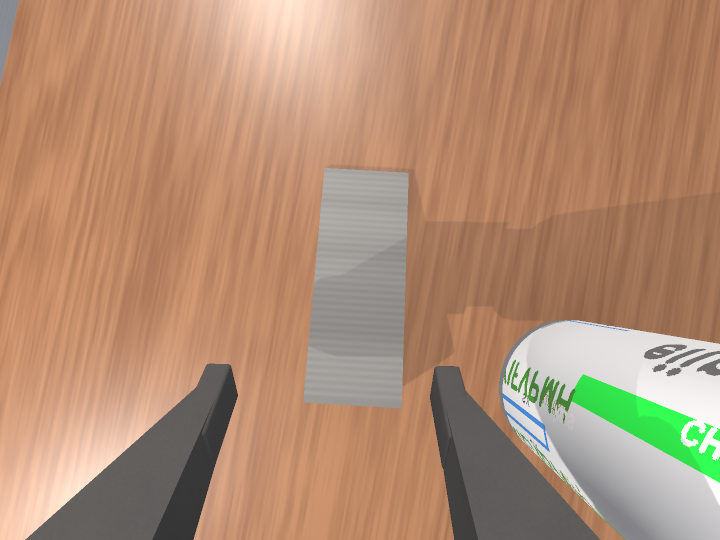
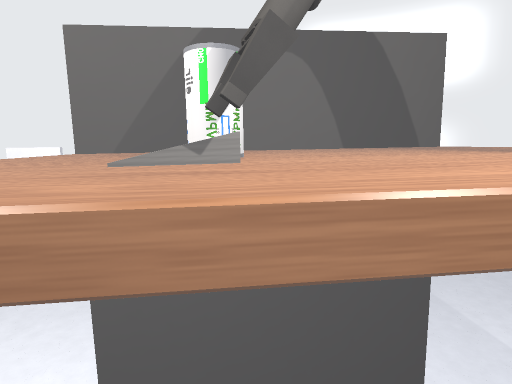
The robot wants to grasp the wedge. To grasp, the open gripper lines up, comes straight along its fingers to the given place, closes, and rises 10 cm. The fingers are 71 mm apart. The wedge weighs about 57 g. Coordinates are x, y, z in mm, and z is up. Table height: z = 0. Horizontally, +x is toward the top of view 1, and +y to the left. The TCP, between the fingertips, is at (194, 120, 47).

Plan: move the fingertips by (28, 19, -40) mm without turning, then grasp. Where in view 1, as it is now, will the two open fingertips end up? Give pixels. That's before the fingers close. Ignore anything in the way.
(223, 299) and (375, 301)

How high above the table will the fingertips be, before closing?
7 mm

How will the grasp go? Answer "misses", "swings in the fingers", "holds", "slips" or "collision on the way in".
collision on the way in

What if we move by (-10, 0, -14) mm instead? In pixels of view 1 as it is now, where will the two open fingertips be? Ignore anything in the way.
(245, 397) and (425, 399)

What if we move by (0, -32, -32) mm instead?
(331, 362) and (491, 364)

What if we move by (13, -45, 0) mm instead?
(359, 344) and (555, 346)

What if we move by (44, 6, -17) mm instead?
(234, 261) and (408, 262)

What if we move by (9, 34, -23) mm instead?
(173, 344) and (341, 346)
